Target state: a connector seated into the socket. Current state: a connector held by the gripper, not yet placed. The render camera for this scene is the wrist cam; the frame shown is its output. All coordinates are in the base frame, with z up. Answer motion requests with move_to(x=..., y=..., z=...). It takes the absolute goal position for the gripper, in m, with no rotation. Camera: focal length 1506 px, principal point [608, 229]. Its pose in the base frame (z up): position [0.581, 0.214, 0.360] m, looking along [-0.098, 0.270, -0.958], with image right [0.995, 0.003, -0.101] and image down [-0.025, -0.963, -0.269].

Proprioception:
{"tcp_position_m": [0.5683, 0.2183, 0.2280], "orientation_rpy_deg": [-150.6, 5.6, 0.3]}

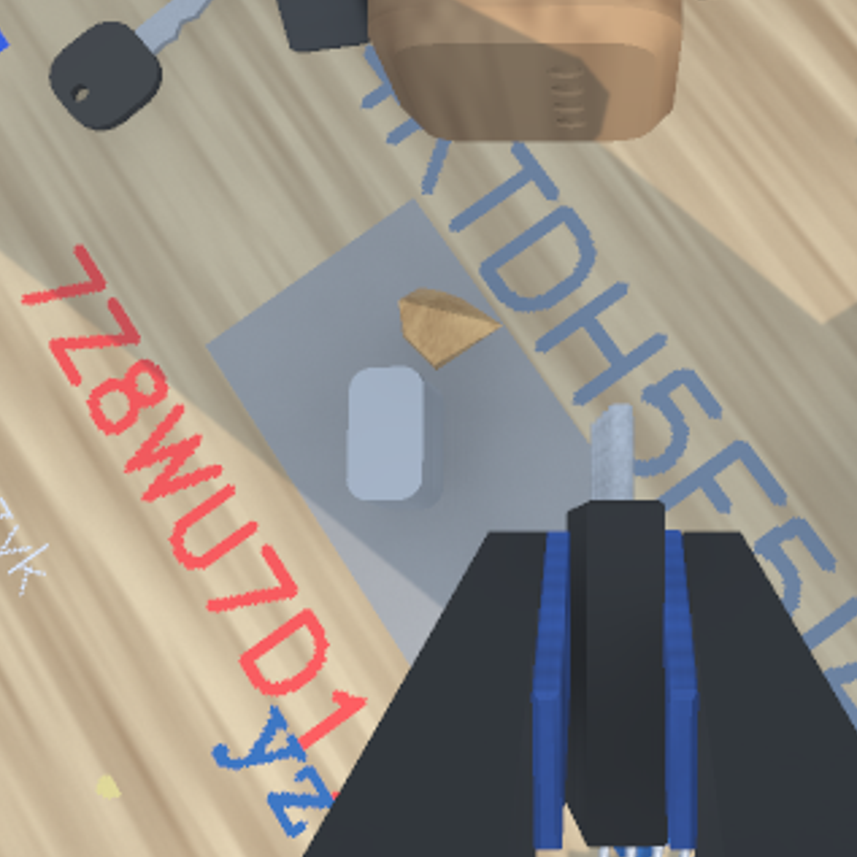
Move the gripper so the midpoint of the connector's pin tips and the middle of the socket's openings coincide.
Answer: move_to(x=0.5642, y=0.2475, z=0.2267)

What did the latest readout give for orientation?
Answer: [-150.6, 5.6, 0.3]

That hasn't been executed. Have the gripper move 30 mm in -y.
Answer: move_to(x=0.5683, y=0.1883, z=0.2280)
